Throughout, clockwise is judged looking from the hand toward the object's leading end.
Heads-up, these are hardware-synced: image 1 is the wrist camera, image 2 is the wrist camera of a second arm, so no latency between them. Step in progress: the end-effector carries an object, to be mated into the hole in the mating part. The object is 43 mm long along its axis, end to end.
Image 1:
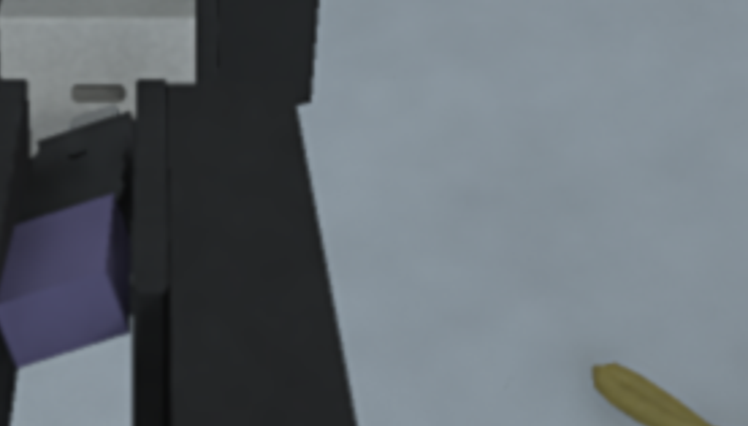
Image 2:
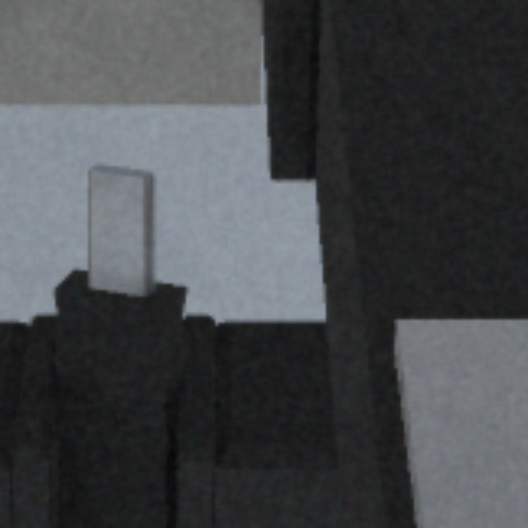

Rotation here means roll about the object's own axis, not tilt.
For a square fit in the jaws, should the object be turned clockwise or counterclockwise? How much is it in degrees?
Clockwise, 19°

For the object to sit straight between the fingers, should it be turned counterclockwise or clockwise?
Clockwise
